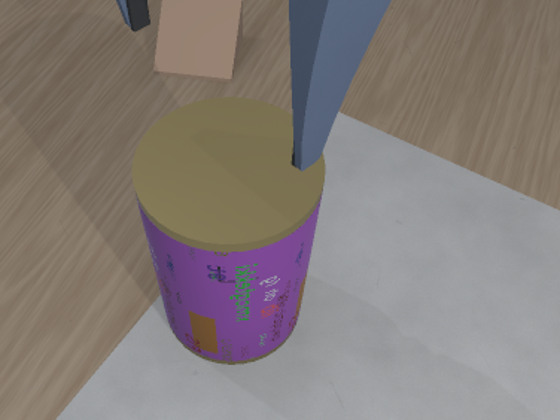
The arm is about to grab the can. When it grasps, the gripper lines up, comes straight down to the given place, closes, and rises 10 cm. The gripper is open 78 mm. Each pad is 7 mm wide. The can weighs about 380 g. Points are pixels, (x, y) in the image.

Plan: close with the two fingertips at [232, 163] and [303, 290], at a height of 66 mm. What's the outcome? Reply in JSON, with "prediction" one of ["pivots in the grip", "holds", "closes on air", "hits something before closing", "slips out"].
{"prediction": "holds"}
